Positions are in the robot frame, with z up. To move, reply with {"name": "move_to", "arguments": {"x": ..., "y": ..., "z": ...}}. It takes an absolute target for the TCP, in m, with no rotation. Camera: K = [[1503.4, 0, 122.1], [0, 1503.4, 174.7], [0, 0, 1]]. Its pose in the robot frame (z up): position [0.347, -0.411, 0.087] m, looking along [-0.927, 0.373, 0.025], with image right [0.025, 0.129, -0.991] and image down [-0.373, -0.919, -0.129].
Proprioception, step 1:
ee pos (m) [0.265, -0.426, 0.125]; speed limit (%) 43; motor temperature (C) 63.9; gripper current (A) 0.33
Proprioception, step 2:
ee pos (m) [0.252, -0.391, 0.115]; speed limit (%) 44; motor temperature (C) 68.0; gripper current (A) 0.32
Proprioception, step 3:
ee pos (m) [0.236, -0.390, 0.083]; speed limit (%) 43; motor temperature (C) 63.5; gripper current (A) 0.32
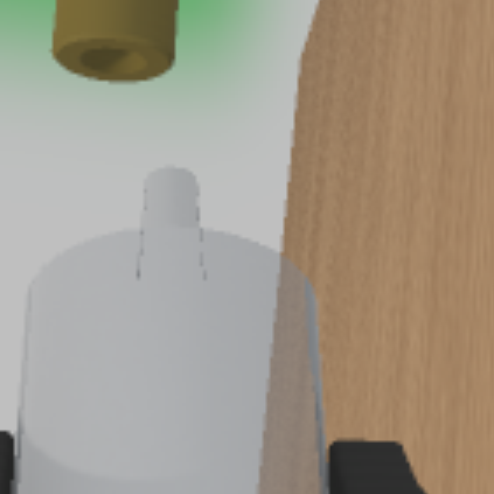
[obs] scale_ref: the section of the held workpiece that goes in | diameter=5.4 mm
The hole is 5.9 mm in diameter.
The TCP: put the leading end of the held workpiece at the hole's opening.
{"name": "move_to", "arguments": {"x": 0.236, "y": -0.380, "z": 0.089}}
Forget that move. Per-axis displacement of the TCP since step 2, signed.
[-0.016, 0.001, -0.032]
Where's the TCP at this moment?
[0.236, -0.390, 0.083]
